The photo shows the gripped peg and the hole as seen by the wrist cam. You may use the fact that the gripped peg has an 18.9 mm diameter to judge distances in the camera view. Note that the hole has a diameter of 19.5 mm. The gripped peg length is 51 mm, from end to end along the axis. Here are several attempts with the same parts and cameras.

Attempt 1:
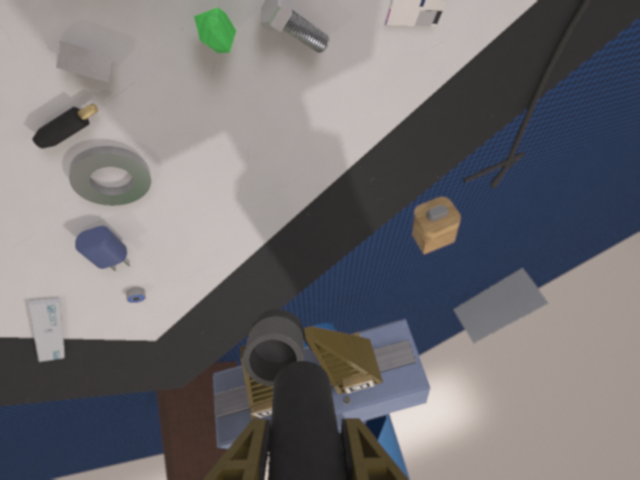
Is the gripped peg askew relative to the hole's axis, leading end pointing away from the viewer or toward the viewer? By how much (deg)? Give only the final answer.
Away, 1°

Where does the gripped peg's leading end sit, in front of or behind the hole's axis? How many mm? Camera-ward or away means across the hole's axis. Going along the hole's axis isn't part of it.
In front, 9.7 mm
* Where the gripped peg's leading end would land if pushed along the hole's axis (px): (302, 341)
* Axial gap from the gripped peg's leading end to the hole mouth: 26.9 mm

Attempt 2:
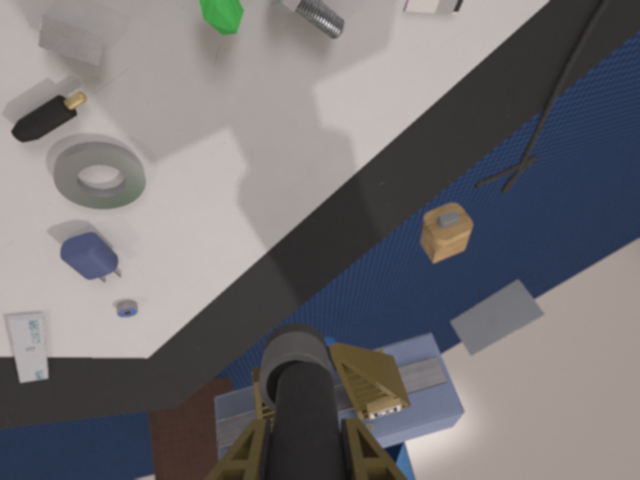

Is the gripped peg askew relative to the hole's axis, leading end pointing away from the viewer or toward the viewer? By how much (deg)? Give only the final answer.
0°

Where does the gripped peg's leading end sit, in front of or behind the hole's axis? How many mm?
In front, 0.6 mm
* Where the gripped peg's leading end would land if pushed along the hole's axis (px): (306, 384)
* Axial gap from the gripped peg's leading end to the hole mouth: 0.3 mm

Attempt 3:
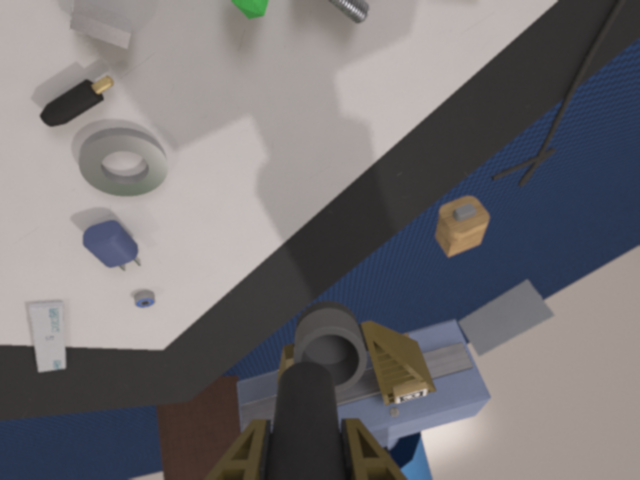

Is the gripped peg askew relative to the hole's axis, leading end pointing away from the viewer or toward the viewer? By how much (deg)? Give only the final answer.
0°

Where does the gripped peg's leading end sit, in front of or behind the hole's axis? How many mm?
Behind, 7.5 mm
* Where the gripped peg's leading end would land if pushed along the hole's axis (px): (306, 382)
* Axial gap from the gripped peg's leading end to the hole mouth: 1.4 mm

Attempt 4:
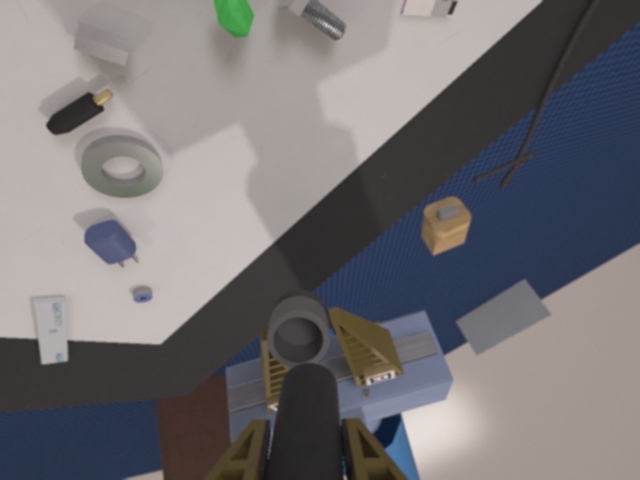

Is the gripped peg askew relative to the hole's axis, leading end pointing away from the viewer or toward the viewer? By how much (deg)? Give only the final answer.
Away, 1°

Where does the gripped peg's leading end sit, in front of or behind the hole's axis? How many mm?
Behind, 4.8 mm
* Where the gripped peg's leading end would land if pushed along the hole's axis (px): (309, 351)
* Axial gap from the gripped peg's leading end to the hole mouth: 22.6 mm

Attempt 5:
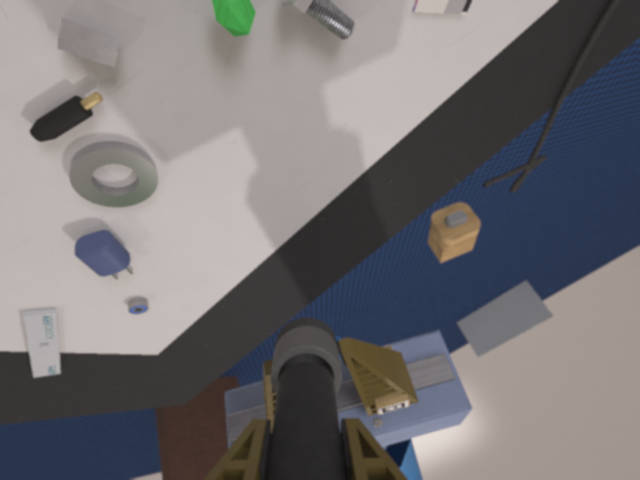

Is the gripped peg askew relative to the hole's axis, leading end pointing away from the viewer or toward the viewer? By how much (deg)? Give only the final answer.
0°

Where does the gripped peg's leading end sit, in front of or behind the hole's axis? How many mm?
0.0 mm
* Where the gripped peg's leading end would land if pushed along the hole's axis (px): (306, 378)
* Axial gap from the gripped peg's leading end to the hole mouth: 3.5 mm

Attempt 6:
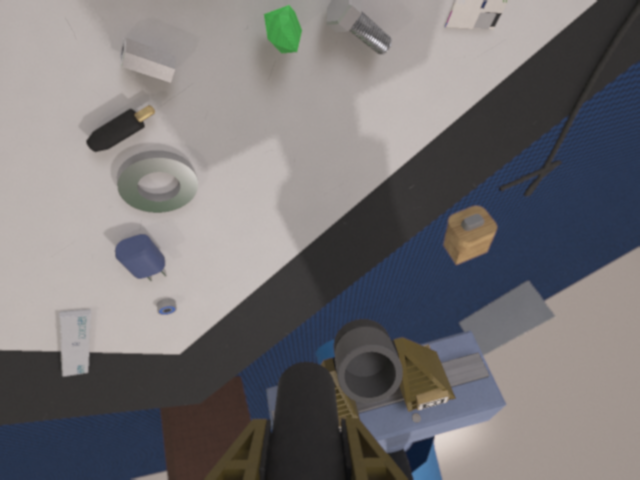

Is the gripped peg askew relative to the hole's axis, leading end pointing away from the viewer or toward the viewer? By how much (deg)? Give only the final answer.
0°

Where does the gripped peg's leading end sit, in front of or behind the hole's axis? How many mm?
In front, 8.8 mm
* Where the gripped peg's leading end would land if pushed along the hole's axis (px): (306, 362)
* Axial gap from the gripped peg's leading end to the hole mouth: 13.5 mm

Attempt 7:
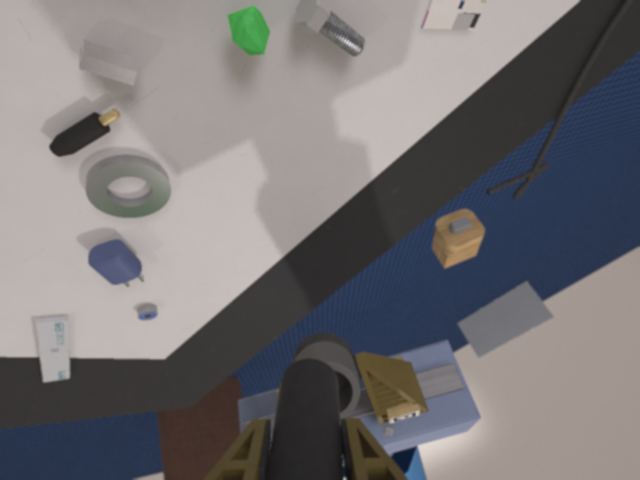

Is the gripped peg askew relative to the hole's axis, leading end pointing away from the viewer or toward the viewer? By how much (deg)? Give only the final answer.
Toward, 3°

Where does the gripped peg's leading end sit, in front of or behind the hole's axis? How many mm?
In front, 9.9 mm
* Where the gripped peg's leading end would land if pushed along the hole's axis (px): (309, 369)
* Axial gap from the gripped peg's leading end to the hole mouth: 6.7 mm

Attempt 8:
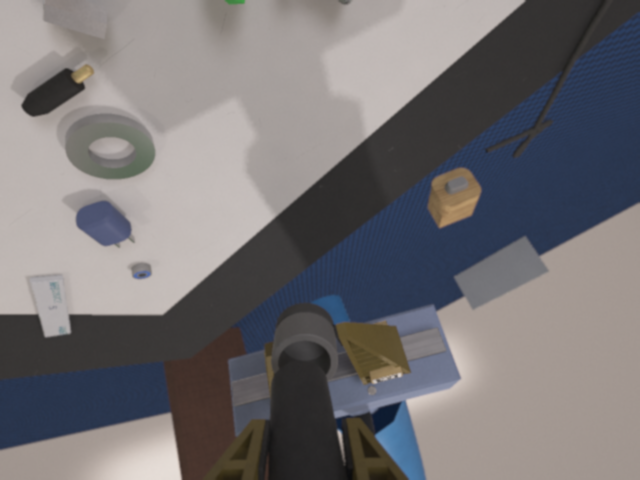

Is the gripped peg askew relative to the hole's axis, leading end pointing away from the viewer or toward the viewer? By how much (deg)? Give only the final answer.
Away, 6°

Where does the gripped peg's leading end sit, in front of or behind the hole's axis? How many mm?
In front, 1.4 mm
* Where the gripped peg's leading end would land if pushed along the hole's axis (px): (300, 359)
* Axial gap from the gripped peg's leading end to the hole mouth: 12.3 mm
